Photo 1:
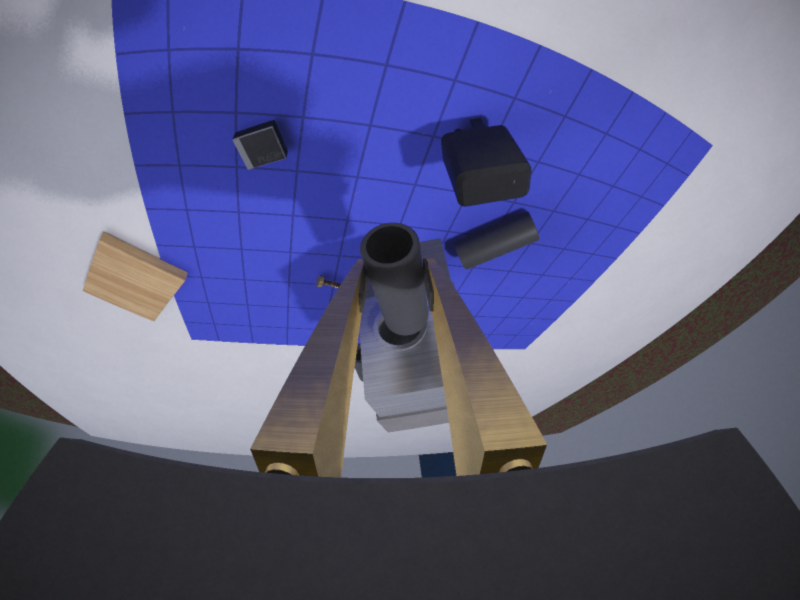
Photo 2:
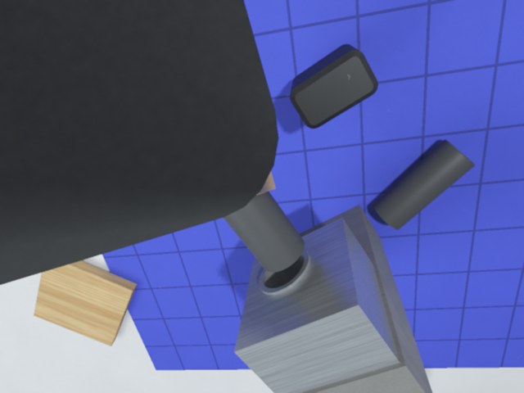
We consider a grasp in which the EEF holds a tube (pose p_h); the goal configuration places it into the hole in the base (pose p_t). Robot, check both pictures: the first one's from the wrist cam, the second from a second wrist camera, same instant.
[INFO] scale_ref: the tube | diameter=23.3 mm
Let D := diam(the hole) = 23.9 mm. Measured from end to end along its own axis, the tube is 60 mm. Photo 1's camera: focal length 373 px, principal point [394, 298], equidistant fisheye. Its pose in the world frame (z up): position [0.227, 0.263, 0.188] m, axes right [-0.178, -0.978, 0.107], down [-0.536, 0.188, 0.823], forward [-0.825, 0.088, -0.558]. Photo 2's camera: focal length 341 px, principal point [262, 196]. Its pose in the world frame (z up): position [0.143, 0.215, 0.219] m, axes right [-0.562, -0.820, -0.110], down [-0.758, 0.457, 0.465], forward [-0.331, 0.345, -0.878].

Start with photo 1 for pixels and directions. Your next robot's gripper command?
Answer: Tilt the tube's back end 4° away from the viewer, pivoting on its leading end. Move the tube 5 mm to the left. Then guide it straight in.
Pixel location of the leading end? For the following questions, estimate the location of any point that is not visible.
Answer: [406, 314]
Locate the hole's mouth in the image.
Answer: [399, 325]
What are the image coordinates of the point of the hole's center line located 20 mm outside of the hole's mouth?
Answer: [392, 305]
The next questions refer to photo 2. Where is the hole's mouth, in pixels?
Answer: [283, 269]
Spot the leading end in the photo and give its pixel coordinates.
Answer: [283, 253]
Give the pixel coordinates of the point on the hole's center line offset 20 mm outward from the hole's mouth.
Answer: [260, 239]
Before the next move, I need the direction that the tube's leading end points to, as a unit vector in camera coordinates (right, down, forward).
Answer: [0.54, 0.74, 0.40]
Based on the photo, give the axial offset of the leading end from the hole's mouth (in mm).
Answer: 7
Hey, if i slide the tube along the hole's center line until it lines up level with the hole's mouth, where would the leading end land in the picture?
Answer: [291, 263]
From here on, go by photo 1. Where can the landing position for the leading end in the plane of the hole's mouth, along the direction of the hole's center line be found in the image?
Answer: [408, 321]
